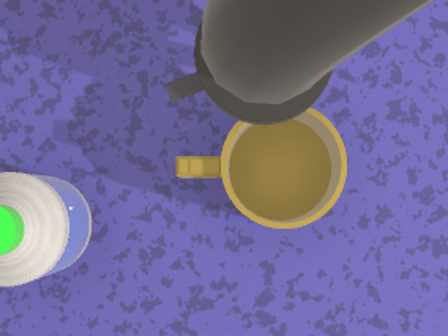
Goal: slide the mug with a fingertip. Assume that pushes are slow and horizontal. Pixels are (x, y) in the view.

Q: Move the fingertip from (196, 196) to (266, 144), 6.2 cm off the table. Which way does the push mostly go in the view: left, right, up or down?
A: right

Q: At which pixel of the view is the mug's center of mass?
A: (271, 167)

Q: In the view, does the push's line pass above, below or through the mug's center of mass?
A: Above it

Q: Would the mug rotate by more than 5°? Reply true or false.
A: true
